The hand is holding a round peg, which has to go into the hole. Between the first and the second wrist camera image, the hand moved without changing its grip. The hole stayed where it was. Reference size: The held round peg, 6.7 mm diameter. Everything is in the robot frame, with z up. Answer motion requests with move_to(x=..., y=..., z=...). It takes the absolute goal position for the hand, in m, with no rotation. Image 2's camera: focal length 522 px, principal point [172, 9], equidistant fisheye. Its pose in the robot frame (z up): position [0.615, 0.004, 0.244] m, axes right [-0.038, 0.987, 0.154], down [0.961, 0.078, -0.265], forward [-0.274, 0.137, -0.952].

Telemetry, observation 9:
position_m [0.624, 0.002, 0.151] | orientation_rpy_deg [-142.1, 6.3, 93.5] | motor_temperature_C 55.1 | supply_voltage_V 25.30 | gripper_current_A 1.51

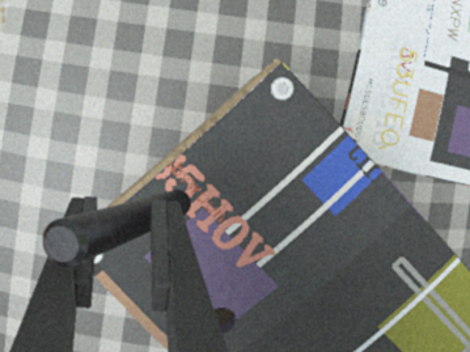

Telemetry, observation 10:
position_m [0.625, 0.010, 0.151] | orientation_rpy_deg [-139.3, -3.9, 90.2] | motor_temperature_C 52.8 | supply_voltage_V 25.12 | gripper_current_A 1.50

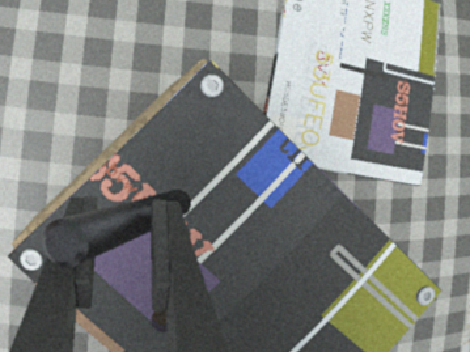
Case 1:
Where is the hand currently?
[0.625, 0.010, 0.151]
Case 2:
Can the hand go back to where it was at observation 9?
move_to(x=0.624, y=0.002, z=0.151)
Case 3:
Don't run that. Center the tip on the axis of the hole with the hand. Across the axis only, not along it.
move_to(x=0.667, y=0.011, z=0.148)
